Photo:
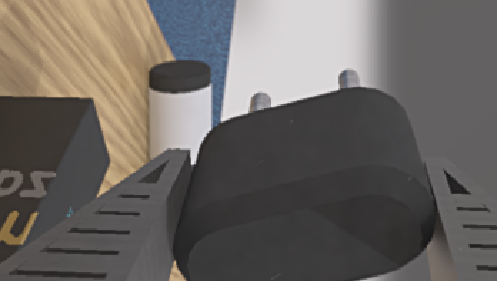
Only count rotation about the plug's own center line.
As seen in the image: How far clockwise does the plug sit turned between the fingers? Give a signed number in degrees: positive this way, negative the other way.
-17

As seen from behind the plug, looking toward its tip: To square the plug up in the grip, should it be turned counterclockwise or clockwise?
Clockwise
